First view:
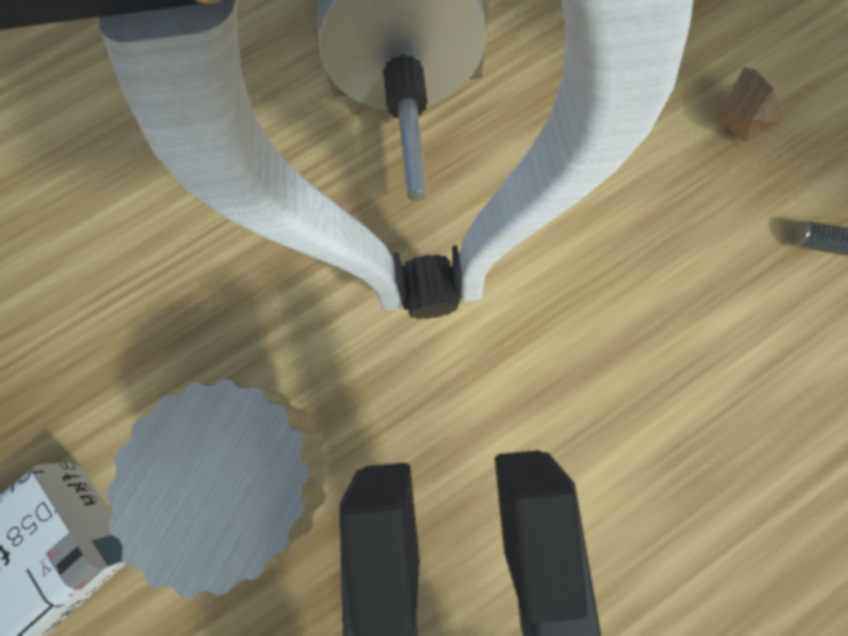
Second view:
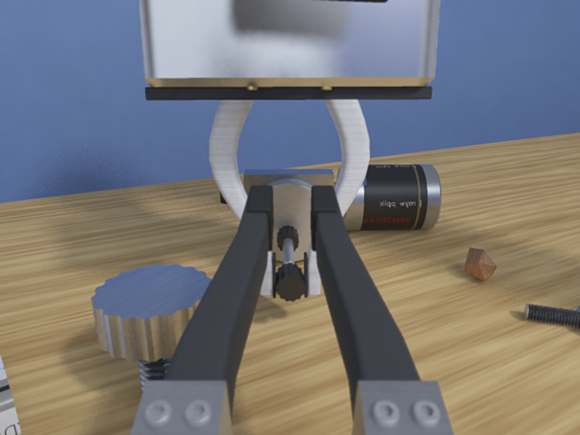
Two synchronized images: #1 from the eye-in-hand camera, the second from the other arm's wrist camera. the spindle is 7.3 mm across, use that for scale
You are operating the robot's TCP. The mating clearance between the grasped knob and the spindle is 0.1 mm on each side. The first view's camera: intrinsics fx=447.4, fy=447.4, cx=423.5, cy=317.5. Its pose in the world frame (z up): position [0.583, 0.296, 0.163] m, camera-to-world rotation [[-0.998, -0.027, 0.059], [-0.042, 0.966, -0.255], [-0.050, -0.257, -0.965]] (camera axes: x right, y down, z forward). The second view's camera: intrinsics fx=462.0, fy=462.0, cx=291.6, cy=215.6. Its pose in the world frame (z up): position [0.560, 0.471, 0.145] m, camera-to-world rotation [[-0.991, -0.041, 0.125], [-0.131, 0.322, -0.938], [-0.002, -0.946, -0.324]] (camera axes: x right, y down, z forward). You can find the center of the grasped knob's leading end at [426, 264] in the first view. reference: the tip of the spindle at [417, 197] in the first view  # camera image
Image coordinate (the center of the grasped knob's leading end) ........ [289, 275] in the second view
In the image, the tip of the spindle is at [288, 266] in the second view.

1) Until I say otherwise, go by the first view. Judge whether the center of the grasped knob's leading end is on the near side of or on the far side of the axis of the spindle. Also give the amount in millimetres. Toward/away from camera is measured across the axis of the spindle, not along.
8 mm to the near side

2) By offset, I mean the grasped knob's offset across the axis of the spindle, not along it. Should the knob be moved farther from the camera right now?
Yes
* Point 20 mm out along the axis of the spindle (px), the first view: [423, 250]
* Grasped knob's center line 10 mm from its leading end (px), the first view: [430, 294]
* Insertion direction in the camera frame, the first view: [-0.11, -0.96, 0.26]
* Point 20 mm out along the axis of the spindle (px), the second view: [288, 281]
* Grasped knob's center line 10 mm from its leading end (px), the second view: [290, 283]
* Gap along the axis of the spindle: 28 mm
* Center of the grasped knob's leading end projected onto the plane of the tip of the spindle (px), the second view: [288, 254]
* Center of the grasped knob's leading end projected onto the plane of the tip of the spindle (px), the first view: [416, 184]
